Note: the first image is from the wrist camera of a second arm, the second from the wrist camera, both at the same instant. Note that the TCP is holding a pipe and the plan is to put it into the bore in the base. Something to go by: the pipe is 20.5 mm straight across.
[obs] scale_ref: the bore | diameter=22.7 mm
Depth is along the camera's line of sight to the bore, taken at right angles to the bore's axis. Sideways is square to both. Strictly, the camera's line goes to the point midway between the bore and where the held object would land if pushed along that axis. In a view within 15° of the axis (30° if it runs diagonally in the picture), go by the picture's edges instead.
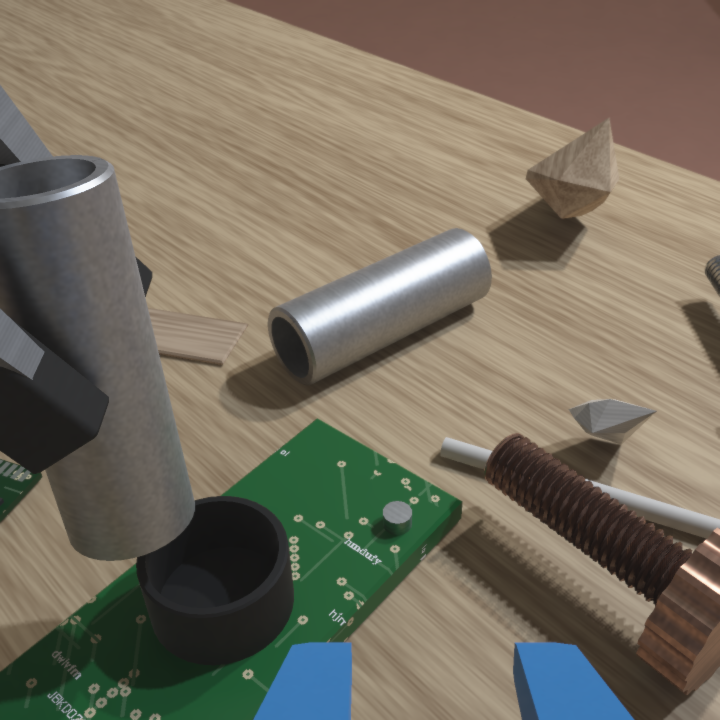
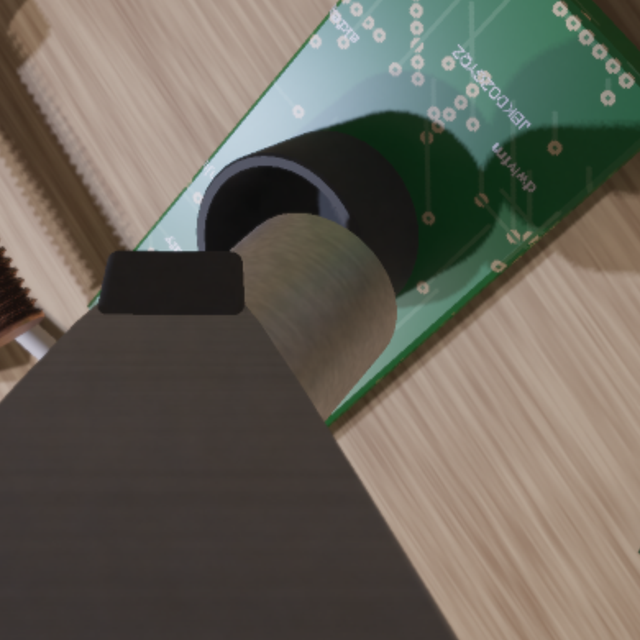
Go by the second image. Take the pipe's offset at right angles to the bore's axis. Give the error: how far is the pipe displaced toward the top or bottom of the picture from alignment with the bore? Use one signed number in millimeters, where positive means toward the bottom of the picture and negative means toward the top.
+6.6 mm
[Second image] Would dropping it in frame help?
No
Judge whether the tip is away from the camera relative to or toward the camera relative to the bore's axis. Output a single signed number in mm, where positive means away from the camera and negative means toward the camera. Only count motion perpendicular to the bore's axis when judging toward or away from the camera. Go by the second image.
-9.8
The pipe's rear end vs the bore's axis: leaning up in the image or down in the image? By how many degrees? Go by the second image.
Down, 10.2 degrees
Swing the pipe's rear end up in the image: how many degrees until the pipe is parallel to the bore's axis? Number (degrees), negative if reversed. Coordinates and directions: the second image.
10.2
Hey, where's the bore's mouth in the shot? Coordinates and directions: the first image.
(212, 551)
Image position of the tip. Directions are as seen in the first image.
(132, 517)
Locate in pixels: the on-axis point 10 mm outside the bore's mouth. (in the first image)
(204, 512)
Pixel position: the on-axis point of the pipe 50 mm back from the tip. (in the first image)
(48, 229)
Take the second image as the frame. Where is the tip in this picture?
(315, 293)
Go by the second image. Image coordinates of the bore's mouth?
(276, 252)
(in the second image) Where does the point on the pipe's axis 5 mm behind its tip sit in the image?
(295, 313)
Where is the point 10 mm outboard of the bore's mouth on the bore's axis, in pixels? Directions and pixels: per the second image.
(230, 275)
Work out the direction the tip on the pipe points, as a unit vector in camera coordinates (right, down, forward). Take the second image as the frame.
[0.49, -0.43, 0.76]
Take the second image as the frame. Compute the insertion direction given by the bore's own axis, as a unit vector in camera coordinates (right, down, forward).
[0.56, -0.26, 0.79]
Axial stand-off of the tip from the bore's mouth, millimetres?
9.6 mm
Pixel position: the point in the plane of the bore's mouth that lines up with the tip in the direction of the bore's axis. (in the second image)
(357, 269)
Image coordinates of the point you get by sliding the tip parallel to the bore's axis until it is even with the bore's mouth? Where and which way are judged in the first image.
(143, 554)
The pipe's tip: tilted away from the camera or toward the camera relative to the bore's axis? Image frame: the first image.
Toward
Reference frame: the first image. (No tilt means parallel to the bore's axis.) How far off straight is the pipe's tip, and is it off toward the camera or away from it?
10.4°, toward the camera
